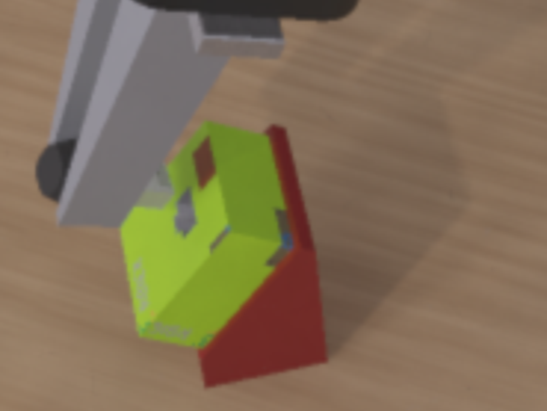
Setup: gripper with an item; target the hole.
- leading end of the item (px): (163, 183)
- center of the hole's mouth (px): (186, 212)
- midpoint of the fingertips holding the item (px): (82, 192)
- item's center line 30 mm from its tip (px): (60, 171)
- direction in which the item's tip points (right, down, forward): [0.76, 0.16, 0.63]
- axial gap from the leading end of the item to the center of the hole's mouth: 7 mm
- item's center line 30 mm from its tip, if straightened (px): (58, 159)
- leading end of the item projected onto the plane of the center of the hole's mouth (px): (187, 189)
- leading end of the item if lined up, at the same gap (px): (162, 207)
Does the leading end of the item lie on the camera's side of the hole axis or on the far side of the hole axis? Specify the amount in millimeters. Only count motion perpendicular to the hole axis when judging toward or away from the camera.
far side, 2 mm
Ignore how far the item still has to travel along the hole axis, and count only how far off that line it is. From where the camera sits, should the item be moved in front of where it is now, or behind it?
in front
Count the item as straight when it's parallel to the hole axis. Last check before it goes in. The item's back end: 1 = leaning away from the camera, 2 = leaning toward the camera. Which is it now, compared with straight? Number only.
2
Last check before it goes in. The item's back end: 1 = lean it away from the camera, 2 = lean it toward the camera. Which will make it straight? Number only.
1
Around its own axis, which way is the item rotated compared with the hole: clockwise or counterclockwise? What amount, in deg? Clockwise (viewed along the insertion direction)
Hard to tell from this view: somewhere between 24° clockwise and 7° counterclockwise. A closer look or another angle would help.
